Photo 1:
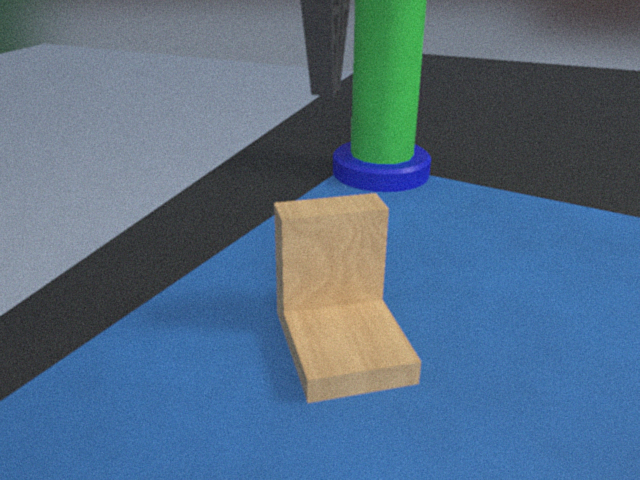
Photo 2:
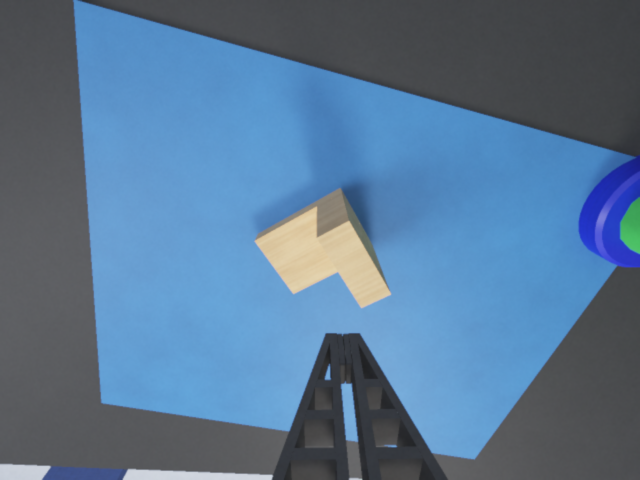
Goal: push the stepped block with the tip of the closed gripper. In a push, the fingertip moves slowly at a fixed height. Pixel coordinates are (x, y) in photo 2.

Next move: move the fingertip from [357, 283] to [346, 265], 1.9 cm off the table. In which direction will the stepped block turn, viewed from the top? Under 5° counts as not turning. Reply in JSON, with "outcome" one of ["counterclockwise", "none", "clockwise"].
{"outcome": "none"}
